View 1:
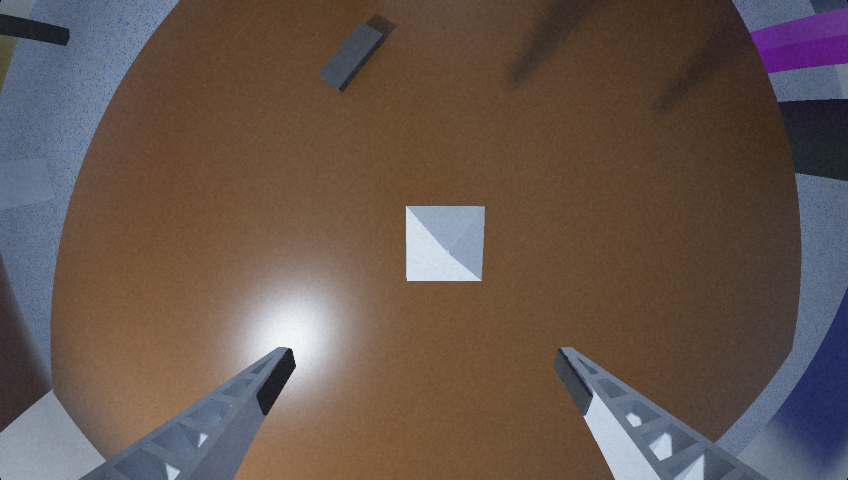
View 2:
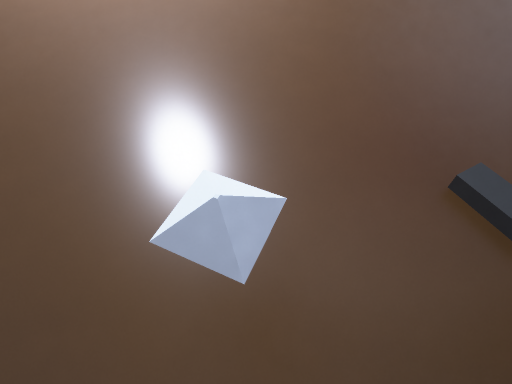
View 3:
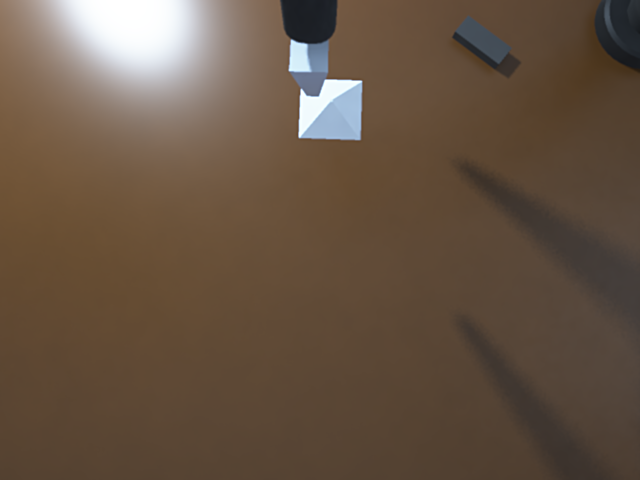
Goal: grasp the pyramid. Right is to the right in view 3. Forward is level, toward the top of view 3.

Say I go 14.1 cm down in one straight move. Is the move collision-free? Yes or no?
No
